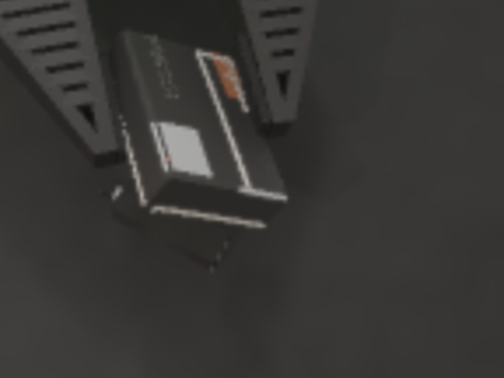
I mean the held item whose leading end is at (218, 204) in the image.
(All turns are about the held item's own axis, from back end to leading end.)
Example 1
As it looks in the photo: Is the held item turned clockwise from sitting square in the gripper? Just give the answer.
yes
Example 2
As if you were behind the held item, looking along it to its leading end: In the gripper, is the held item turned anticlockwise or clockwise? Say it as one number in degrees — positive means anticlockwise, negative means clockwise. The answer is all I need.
+29.6
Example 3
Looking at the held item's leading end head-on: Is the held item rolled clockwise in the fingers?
yes
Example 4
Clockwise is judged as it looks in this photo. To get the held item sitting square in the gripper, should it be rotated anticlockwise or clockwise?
anticlockwise
